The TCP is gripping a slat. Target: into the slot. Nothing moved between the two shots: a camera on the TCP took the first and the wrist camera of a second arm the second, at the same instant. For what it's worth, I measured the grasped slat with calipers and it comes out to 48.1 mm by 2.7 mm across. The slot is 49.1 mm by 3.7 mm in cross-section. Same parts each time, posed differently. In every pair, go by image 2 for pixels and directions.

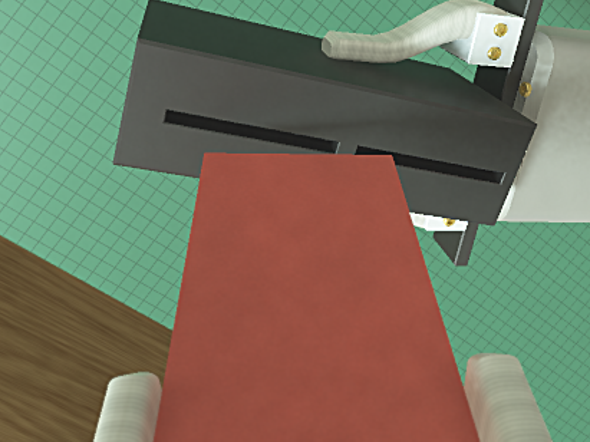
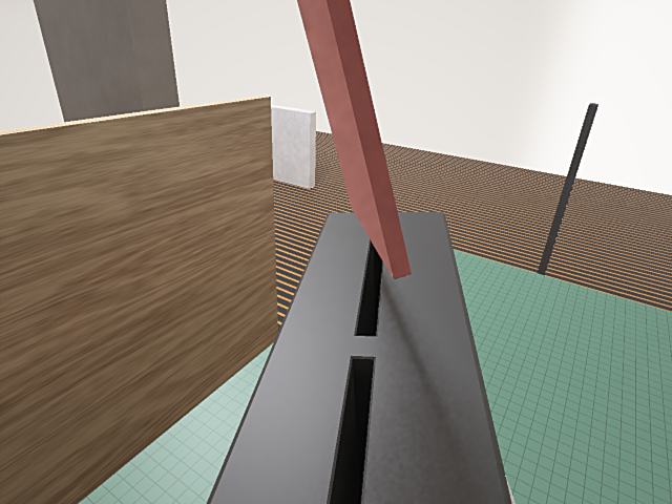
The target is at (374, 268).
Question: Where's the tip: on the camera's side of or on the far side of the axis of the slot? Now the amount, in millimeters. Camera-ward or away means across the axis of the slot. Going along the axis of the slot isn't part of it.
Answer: Camera's side, 10 mm
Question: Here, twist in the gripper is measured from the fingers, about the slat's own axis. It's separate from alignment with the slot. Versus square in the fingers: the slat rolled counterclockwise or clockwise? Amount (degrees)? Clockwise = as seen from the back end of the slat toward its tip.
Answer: Clockwise, 5.3°
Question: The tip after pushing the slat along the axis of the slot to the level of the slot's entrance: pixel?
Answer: (374, 290)

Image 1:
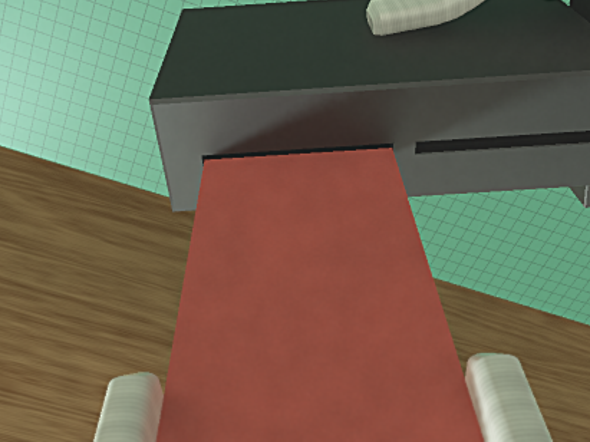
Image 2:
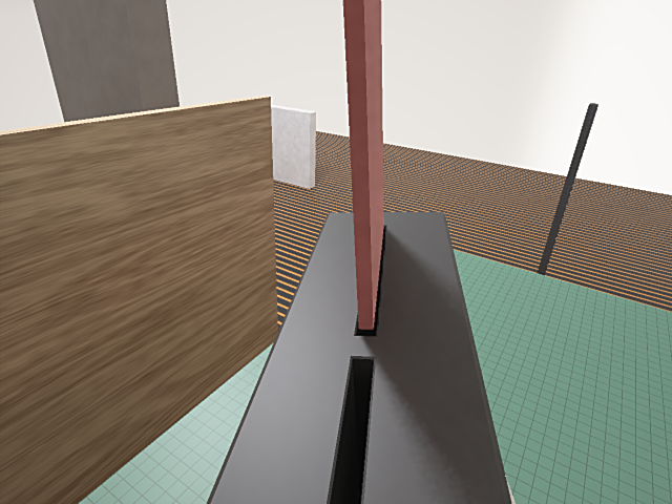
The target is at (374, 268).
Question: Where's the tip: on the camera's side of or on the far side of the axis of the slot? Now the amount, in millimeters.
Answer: 0 mm
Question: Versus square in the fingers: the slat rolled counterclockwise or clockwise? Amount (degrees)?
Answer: 0.0°
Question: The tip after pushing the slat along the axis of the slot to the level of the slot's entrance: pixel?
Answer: (374, 268)

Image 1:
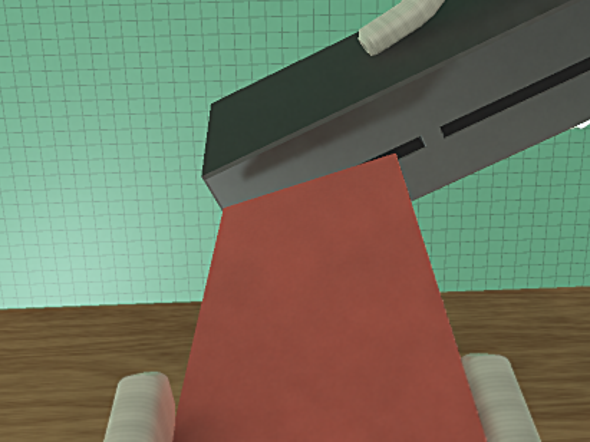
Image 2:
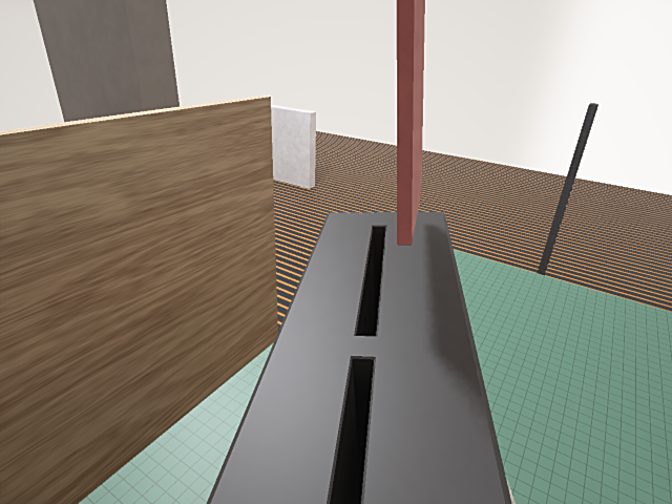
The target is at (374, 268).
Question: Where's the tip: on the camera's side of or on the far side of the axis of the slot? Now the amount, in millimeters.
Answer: Far side, 8 mm
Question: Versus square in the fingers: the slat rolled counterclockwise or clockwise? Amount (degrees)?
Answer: Counterclockwise, 17.4°
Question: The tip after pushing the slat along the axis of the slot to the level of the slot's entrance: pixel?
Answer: (411, 251)

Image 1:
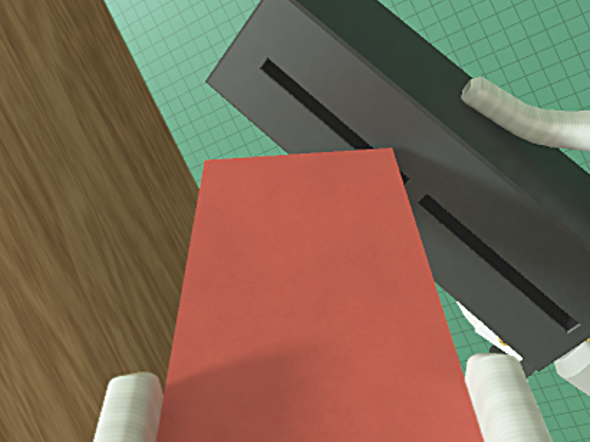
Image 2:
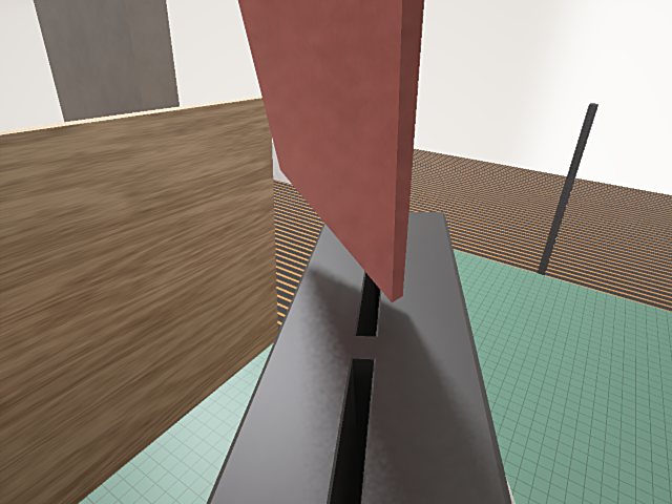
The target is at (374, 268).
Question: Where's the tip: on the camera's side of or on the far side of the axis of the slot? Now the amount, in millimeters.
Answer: Far side, 2 mm
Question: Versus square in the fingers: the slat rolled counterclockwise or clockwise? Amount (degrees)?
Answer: 0.0°
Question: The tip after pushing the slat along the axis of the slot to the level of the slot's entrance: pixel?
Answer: (336, 265)

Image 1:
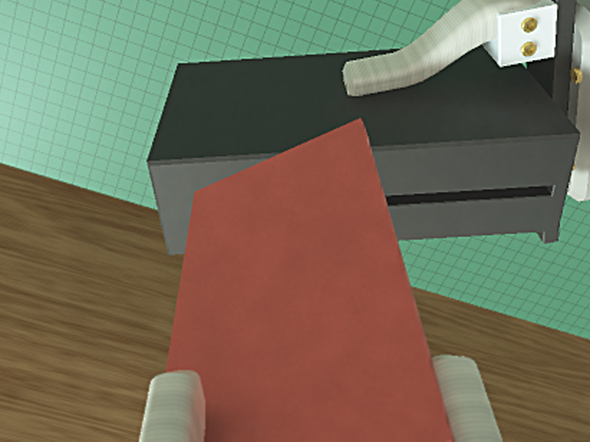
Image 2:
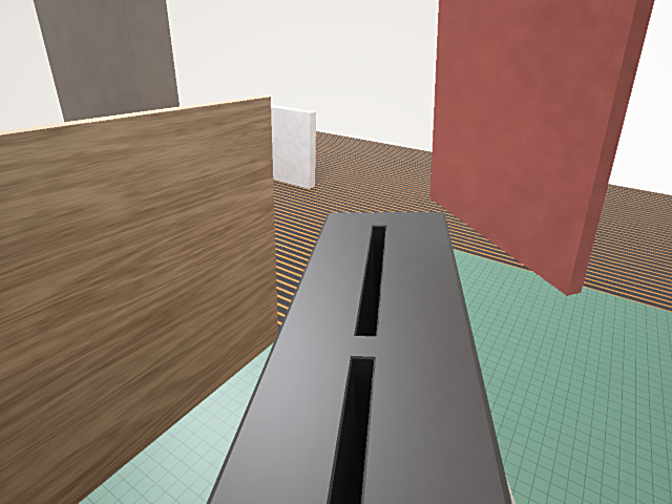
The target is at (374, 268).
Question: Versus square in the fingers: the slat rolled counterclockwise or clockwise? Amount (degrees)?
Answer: Counterclockwise, 23.6°
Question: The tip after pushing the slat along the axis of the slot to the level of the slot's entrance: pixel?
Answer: (483, 272)
